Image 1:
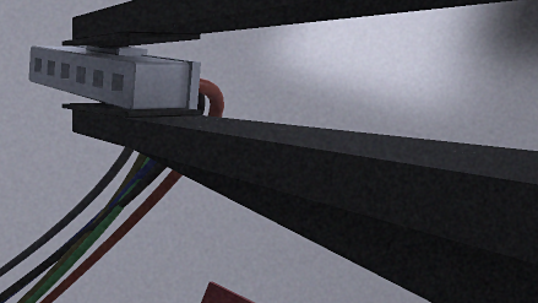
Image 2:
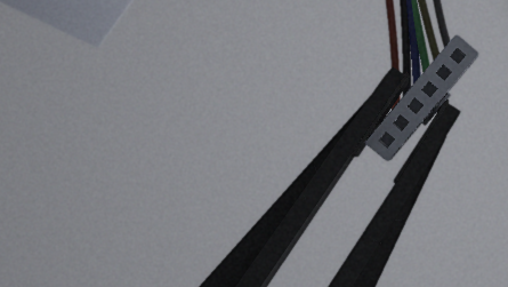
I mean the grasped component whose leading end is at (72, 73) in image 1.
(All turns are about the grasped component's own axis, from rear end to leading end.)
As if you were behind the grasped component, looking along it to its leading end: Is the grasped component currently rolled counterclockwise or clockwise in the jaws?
counterclockwise

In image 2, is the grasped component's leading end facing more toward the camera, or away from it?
toward
